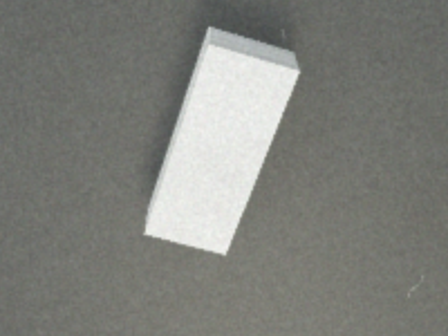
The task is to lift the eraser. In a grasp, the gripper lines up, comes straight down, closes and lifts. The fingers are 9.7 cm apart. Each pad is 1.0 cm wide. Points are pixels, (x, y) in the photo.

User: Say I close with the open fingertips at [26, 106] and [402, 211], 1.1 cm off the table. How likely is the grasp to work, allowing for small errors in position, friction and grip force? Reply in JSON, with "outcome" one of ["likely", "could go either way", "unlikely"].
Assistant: {"outcome": "could go either way"}
